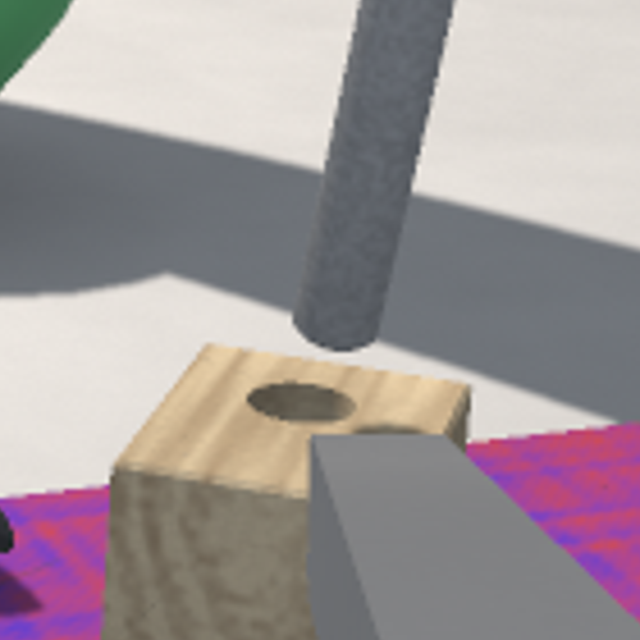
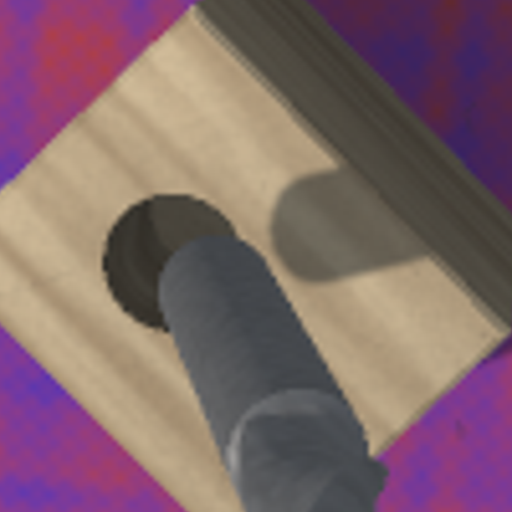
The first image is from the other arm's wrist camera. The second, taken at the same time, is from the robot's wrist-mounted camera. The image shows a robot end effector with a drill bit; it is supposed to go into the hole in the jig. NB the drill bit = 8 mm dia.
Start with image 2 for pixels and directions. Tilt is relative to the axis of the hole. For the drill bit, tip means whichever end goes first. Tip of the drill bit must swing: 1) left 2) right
2
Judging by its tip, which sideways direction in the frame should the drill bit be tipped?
Right
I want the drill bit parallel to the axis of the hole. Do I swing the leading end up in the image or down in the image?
Down
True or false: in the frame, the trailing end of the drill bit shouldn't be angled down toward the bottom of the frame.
True
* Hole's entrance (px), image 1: [301, 402]
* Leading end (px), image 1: [333, 332]
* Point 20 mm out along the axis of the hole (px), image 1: [317, 200]
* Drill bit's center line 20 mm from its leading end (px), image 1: [375, 145]
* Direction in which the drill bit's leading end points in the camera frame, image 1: [-0.14, 0.87, 0.47]
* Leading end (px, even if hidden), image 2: [214, 287]
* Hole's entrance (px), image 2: [174, 263]
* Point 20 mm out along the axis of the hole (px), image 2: [130, 324]
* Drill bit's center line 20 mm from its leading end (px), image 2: [252, 363]
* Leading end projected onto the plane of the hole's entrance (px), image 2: [229, 263]
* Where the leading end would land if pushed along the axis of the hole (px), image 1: [326, 417]
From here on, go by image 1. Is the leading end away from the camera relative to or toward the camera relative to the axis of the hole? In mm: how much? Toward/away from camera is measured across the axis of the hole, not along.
3.3 mm toward
